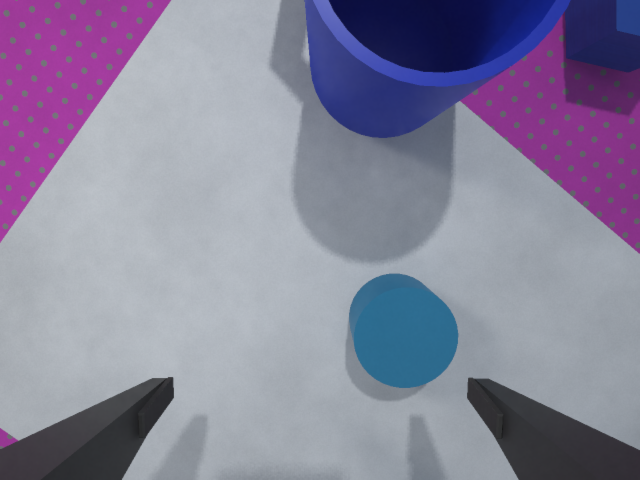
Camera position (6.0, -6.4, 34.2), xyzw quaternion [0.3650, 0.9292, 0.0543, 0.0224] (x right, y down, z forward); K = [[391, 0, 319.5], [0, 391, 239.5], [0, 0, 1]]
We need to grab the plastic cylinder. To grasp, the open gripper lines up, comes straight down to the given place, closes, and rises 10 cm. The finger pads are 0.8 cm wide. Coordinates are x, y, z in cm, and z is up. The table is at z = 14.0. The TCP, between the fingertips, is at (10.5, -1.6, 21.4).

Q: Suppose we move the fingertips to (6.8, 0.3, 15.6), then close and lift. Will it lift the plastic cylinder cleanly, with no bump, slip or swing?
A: Yes.
